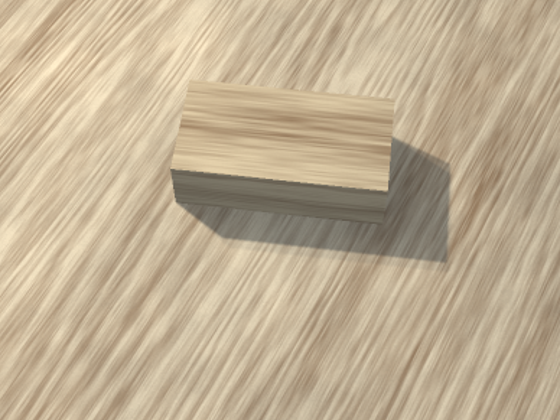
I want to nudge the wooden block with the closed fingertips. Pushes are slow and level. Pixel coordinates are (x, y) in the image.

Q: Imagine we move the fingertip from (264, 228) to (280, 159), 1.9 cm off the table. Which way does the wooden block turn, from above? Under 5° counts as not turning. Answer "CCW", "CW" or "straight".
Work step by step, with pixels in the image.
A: In the image, it goes mostly up.
The center of mass is at (284, 151). Projected to the push's height, it's at (284, 146).
The push's line passes through the center of mass.
Pushing up, through the center of mass, slides it with almost no turn.
Answer: straight
